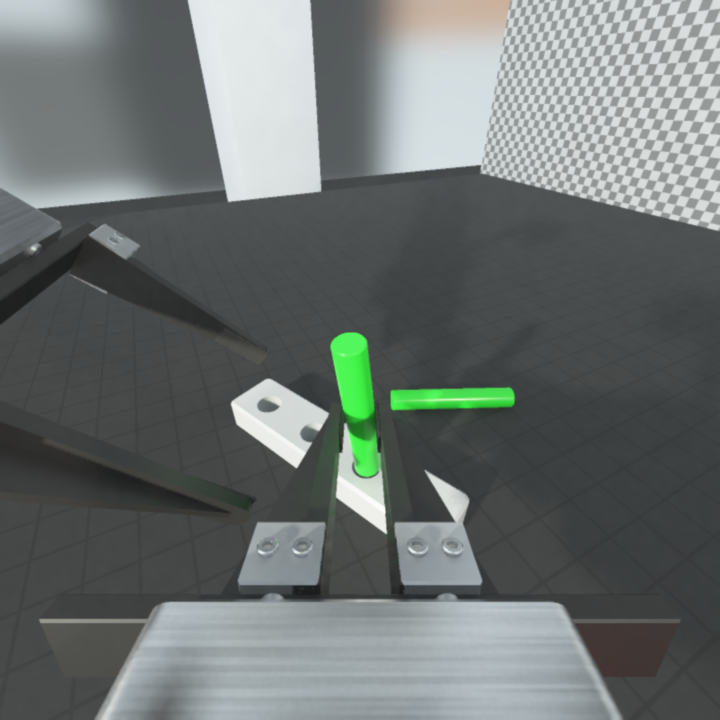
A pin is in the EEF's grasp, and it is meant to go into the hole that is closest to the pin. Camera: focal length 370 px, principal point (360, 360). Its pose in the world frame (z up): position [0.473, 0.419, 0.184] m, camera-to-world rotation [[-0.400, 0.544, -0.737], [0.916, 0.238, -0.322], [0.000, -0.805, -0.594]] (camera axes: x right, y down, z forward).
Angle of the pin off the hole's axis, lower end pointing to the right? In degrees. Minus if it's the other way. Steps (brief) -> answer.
Lower end at (367, 465)
50 mm back along its center line: (358, 403)
If it were straight, that would be at (369, 394)
The difference has a component of 10.7 px to the left
At about 2.25 px/mm, that's 10.7 / 2.25 = 4.8 mm
Its top leans asin(4.8 / 50) = 6° that way, so its lower end points to the right
Answer: 6
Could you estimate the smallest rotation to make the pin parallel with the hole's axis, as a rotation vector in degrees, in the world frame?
[-3, -8, 0]
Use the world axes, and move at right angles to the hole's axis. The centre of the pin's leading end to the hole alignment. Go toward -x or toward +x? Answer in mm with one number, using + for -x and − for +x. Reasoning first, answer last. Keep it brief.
Move to the right ≈ -0.9 mm, along [-0.37, 0.93, 0.00]
Move away from the viewer ≈ 2.5 mm, along [-0.93, -0.37, 0.00]
x: -0.9 × -0.37 + 2.5 × -0.93 = -2.0 mm
Answer: 2.0
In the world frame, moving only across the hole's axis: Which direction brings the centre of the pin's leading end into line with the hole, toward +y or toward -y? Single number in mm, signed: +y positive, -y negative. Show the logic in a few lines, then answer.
Move to the right ≈ -0.9 mm, along [-0.37, 0.93, 0.00]
Move away from the viewer ≈ 2.5 mm, along [-0.93, -0.37, 0.00]
y: -0.9 × 0.93 + 2.5 × -0.37 = -1.8 mm
Answer: -1.8
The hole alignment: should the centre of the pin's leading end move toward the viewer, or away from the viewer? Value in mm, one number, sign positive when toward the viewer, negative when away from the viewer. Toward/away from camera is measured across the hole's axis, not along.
-2.5
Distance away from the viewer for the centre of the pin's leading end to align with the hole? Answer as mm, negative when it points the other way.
2.5
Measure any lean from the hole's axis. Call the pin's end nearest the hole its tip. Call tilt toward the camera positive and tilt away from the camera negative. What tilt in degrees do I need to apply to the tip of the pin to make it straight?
+6°
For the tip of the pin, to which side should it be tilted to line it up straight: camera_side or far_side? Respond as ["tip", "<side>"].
["tip", "camera_side"]
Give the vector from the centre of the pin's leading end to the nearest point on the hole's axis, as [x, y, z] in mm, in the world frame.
[-1.9, -1.7, 0.0]
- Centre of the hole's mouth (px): (366, 466)
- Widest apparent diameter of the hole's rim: 29 px
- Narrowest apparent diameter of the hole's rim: 24 px
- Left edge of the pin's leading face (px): (356, 465)
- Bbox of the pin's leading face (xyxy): [356, 455, 379, 475]
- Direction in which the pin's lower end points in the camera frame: [0.10, 0.73, 0.67]
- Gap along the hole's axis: 4.2 mm
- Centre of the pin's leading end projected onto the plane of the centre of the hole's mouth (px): (367, 470)
